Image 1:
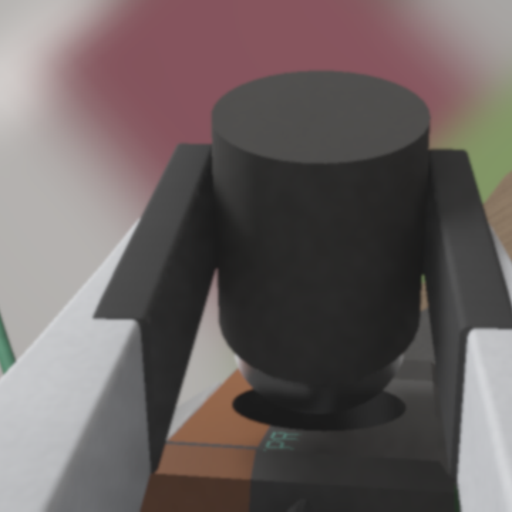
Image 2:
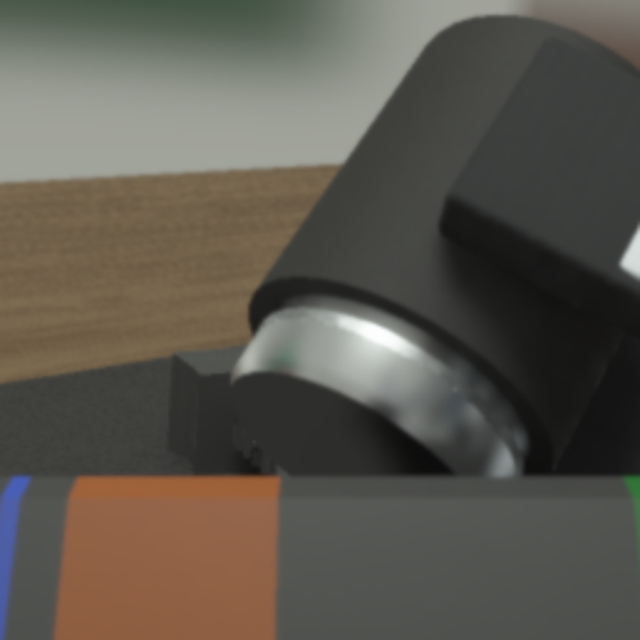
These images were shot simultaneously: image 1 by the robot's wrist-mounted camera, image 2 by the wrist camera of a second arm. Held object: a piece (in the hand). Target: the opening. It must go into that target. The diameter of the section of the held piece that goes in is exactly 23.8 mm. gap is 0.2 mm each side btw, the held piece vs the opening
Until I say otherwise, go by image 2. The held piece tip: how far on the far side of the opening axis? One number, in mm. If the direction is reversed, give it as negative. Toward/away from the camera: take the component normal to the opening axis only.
-0.1
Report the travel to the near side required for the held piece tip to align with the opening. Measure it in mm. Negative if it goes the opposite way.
-0.1
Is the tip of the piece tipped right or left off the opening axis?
left
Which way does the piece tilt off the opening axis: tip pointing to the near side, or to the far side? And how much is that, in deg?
near side, 3 degrees
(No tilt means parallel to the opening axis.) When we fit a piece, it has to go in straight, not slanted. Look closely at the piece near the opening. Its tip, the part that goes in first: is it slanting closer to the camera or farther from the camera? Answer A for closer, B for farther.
A
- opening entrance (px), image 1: (319, 403)
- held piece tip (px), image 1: (319, 349)
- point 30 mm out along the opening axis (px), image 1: (325, 181)
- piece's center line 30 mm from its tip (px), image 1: (320, 157)
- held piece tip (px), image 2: (352, 463)
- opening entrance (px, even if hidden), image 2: (352, 549)
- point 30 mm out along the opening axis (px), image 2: (350, 211)
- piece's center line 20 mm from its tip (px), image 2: (467, 272)
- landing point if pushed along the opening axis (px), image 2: (353, 549)
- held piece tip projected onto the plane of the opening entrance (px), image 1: (318, 403)
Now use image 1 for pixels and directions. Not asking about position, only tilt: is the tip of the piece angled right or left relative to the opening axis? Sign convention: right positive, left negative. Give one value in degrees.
1
